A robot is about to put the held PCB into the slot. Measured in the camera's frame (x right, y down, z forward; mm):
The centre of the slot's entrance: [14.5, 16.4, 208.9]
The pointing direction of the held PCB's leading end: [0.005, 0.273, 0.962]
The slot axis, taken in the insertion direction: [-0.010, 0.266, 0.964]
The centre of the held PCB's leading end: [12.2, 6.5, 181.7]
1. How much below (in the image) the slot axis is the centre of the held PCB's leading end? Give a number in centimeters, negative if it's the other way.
-0.23

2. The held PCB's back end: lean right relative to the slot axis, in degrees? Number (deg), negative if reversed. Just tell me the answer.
-1

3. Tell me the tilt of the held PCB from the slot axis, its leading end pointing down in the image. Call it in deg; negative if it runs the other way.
0

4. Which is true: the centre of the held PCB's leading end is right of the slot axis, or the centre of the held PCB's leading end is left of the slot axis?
Left
